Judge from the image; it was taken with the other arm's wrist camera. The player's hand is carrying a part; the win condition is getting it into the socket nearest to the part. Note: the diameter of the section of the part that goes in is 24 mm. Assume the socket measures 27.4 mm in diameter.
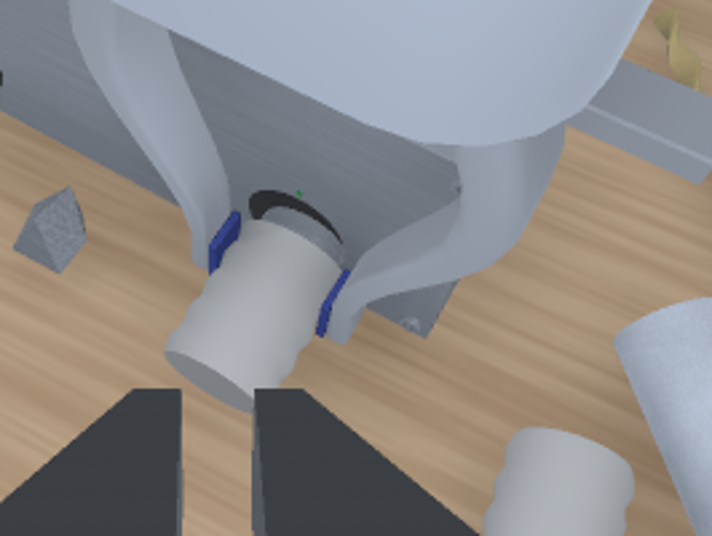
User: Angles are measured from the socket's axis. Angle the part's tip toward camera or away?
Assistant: away

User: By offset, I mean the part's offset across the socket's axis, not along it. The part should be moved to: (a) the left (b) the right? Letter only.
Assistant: a

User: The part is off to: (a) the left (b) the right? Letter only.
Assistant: b

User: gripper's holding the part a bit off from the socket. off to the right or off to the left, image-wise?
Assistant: to the right
